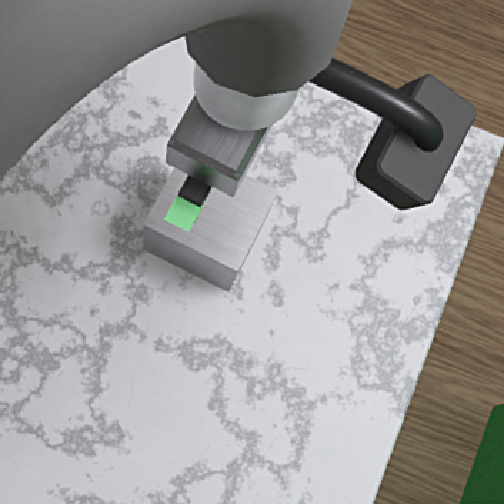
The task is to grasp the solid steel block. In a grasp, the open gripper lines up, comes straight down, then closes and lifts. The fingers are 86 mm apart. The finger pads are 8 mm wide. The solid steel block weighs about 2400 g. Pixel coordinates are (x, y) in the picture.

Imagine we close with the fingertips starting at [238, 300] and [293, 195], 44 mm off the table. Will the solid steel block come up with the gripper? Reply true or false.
false
